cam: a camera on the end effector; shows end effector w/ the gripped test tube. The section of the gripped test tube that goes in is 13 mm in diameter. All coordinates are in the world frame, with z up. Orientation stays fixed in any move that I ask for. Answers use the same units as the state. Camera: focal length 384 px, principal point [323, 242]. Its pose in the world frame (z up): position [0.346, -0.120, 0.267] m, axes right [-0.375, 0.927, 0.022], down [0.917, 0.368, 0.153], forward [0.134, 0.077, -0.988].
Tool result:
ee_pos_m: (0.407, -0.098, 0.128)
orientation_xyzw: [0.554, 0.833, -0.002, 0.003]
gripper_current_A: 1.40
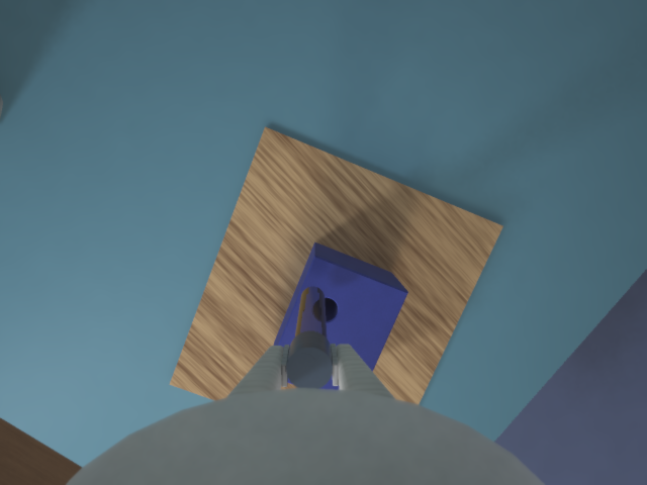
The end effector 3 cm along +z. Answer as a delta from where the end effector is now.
(0.000, 0.000, 0.030)

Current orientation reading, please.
[0.554, 0.833, -0.002, 0.003]
